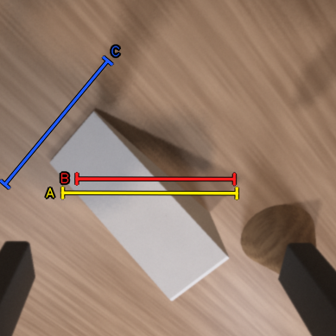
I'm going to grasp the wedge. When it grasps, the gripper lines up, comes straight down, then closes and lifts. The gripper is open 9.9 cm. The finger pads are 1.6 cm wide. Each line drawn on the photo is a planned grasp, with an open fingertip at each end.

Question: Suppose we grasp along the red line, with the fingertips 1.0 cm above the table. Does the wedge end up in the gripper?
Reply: No
